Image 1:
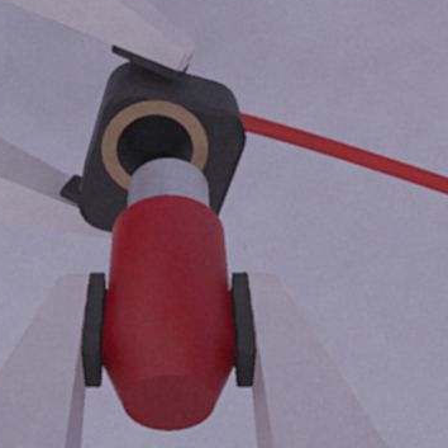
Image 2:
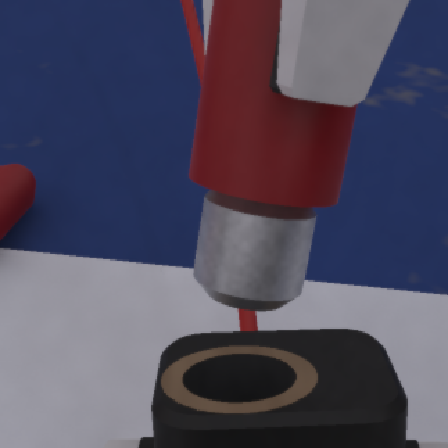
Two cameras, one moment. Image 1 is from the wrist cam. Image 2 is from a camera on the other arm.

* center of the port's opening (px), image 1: [154, 149]
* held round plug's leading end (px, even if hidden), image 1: [168, 182]
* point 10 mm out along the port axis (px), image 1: [155, 175]
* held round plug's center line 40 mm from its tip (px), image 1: [168, 374]
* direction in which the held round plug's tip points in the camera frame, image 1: [0.00, -0.59, 0.81]
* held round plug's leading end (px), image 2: [245, 297]
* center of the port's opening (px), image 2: [239, 376]
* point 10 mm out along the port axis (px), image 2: [237, 302]
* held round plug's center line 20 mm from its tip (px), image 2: [272, 137]
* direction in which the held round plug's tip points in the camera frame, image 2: [-0.18, 0.93, 0.31]
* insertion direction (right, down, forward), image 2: [0.01, 0.94, 0.35]
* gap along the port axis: 0.97 cm
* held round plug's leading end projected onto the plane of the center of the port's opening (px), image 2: [247, 367]
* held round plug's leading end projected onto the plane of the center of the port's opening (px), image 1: [166, 157]
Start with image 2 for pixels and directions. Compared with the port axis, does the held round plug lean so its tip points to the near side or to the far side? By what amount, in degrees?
near side, 2°
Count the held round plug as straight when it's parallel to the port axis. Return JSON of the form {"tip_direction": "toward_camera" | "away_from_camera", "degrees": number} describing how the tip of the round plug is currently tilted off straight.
{"tip_direction": "toward_camera", "degrees": 2}
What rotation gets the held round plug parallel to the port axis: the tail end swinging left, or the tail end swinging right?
left
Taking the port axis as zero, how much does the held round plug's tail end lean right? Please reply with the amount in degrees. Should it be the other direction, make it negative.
11
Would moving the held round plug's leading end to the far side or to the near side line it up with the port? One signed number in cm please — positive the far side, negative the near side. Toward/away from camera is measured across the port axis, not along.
-0.26
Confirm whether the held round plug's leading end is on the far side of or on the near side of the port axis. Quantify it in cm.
far side, 0.26 cm
